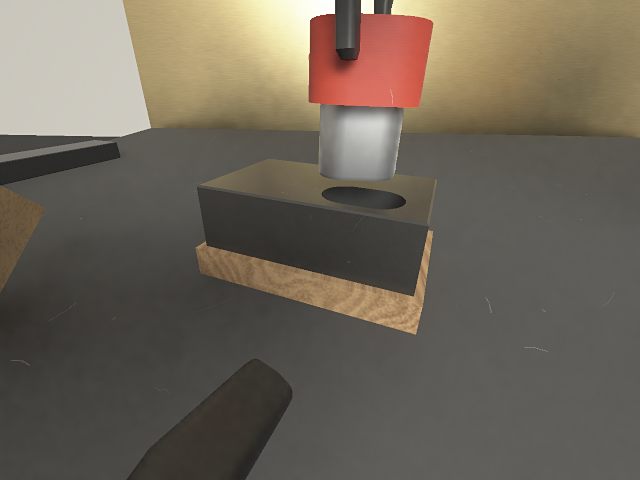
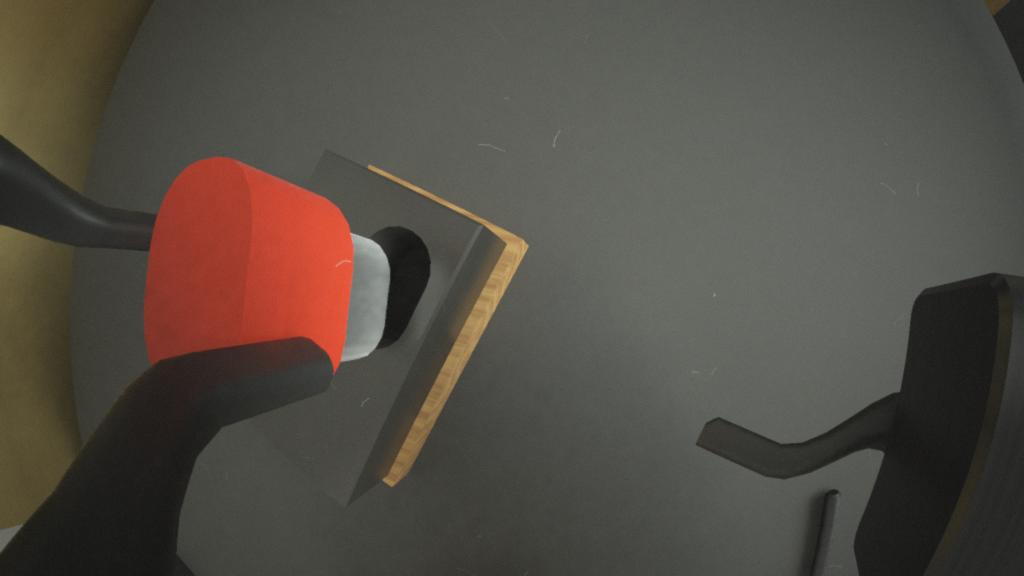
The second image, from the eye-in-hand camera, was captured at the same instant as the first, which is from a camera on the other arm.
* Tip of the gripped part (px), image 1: x=355, y=174
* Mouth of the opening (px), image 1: x=362, y=196
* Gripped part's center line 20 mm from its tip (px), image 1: x=361, y=115
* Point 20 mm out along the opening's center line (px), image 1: x=368, y=140
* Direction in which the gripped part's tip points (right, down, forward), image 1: [-0.03, 0.89, 0.45]
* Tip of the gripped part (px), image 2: x=357, y=298
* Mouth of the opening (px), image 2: x=382, y=287
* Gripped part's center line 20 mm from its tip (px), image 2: x=297, y=294
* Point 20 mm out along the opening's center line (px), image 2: x=332, y=282
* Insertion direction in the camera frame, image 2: [0.19, 0.05, 0.98]
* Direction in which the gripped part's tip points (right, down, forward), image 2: [0.20, 0.06, 0.98]
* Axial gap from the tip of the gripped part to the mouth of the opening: 7.6 mm
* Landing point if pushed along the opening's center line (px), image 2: x=374, y=299
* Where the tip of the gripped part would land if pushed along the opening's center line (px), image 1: x=354, y=194
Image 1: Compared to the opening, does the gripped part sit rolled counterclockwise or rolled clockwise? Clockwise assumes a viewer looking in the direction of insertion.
Counterclockwise
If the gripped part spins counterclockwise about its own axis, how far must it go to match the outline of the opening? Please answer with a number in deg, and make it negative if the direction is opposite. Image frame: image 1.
-21.8
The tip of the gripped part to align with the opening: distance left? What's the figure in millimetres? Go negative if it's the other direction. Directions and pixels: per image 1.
-3.2
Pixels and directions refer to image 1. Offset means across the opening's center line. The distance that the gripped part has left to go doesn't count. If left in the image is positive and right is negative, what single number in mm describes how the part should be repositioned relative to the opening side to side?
-3.2 mm
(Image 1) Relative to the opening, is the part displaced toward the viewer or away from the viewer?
Away from the viewer
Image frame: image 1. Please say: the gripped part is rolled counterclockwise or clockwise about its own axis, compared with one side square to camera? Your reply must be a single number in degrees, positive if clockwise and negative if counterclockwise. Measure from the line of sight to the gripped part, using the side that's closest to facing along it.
-7.5
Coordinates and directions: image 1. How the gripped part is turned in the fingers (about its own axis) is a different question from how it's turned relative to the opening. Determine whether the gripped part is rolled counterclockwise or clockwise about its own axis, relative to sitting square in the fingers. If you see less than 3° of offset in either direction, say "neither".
Counterclockwise
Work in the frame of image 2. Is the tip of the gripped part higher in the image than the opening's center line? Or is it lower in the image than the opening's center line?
Lower
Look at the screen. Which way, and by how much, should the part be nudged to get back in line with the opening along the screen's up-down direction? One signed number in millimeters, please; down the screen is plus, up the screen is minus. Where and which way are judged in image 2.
-2.9 mm
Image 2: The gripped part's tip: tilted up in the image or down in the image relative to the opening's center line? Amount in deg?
0.5° down
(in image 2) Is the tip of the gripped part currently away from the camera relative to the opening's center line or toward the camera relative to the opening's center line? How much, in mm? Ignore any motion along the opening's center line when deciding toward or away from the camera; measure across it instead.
2.0 mm away
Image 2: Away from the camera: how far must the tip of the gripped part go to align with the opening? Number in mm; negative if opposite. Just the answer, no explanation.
-2.0
